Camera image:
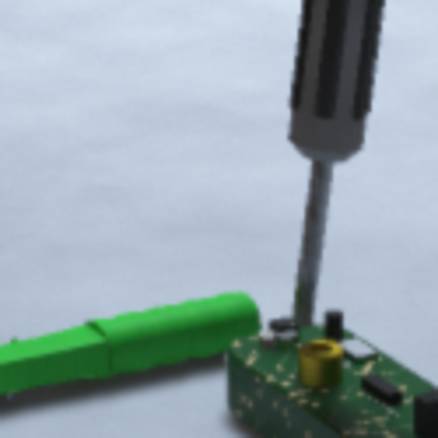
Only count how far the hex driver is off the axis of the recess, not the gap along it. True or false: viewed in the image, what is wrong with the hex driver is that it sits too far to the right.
False
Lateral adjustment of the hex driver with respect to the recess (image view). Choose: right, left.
Right
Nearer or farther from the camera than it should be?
farther
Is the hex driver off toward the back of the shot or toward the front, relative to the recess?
Toward the back
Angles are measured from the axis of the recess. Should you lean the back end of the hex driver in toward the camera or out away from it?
toward
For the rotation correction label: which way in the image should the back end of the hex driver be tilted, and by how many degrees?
Left, 6.5°
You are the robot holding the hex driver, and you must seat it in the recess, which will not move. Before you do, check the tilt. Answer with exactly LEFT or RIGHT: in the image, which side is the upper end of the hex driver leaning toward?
RIGHT
